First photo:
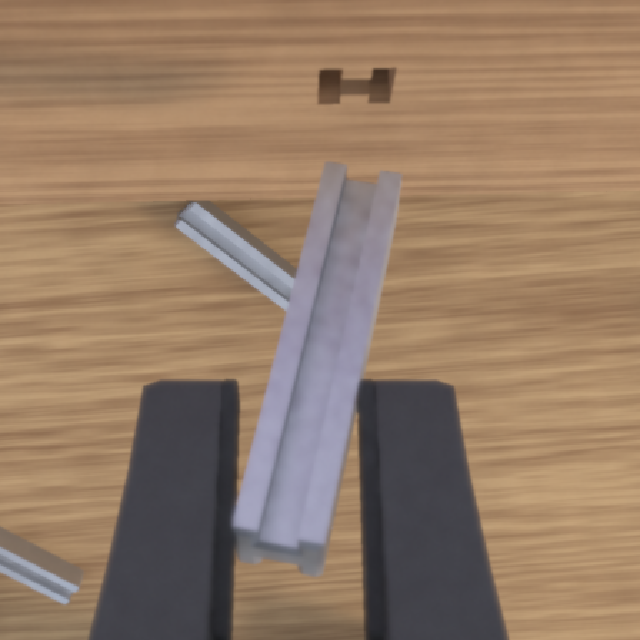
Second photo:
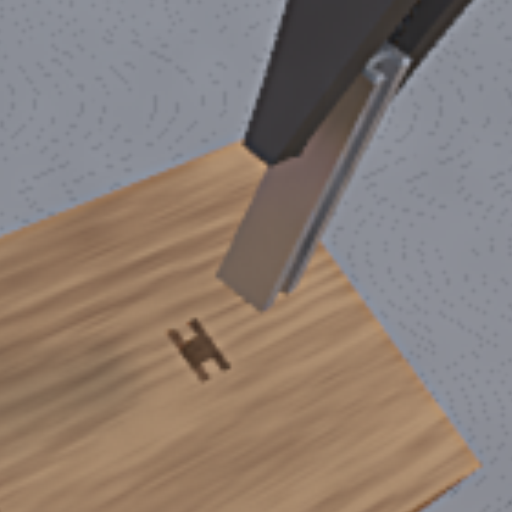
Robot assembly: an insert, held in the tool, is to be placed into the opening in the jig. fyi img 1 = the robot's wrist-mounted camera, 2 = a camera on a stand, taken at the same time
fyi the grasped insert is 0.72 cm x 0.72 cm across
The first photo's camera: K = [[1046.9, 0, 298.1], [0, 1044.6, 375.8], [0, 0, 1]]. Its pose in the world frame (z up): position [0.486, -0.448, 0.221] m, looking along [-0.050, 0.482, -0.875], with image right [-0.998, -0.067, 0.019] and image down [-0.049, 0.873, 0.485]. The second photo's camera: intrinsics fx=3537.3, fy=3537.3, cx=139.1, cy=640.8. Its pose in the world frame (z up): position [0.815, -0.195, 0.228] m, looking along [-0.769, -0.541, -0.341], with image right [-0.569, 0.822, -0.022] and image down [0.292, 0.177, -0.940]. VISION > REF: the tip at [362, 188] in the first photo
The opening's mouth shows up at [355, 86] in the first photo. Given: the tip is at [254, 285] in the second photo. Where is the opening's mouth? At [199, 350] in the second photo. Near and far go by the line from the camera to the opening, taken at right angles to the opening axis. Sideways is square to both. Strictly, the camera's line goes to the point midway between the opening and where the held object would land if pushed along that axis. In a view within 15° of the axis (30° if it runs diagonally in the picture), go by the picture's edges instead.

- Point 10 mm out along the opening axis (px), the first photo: [359, 182]
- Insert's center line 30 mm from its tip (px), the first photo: [296, 472]
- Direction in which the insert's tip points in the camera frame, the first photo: [0.21, -0.86, 0.47]
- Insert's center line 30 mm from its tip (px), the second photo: [346, 98]
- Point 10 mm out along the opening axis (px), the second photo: [254, 304]
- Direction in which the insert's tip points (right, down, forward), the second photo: [-0.32, 0.62, 0.72]
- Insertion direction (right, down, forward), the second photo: [-0.65, 0.49, 0.58]
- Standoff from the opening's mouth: 0.0114 m
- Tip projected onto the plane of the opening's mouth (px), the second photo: [191, 338]
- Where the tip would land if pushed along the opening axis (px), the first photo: [358, 78]

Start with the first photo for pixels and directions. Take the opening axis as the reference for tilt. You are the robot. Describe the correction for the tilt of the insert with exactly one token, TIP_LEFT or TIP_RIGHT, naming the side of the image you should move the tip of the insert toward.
TIP_LEFT

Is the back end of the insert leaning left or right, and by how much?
Left, 12°

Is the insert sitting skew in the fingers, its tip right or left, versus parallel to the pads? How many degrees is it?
Right, 12°

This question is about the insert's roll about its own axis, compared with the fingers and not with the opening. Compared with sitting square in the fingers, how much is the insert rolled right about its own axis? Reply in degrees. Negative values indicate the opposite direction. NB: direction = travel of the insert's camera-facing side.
0

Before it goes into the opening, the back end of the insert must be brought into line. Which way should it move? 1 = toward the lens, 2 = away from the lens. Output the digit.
2

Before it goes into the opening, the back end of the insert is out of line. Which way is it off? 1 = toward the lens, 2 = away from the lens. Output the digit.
1

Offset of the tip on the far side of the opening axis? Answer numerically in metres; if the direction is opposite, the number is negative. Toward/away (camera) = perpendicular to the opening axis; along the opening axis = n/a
-0.0017

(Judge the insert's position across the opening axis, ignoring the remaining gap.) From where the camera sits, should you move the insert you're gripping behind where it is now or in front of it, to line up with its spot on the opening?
Behind

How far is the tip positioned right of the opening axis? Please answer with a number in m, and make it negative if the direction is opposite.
0.0003

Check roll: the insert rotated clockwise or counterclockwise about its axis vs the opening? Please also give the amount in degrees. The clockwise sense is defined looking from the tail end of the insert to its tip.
Counterclockwise, 2°

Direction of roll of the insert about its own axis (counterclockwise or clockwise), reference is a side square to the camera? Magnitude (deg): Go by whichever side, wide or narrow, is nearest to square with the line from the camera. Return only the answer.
Counterclockwise, 5°

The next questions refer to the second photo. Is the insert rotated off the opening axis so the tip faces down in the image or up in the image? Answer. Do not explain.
Down

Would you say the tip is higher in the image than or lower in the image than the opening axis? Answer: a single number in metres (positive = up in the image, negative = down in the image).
0.0017
